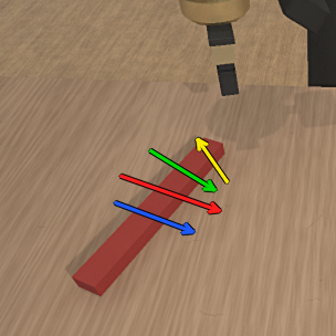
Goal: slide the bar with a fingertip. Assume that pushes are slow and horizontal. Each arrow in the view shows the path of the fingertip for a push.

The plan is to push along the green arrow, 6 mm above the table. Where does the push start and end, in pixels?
From (150, 150) to (214, 189)

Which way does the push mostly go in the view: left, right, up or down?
right

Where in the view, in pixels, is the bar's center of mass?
(158, 206)

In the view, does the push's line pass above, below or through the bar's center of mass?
Above it

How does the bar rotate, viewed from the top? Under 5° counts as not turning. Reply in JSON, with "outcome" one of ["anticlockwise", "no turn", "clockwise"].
{"outcome": "clockwise"}
